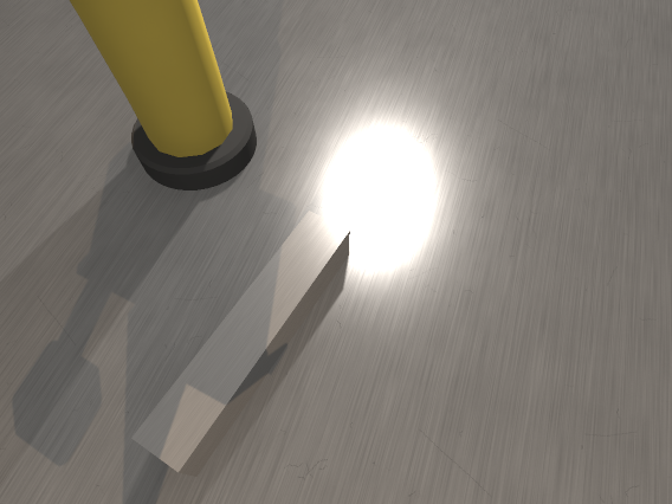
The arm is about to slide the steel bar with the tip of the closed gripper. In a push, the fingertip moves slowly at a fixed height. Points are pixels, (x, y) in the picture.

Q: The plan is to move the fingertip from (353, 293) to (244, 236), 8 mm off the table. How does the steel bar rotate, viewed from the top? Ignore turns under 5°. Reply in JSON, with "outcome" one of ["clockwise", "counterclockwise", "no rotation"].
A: {"outcome": "counterclockwise"}
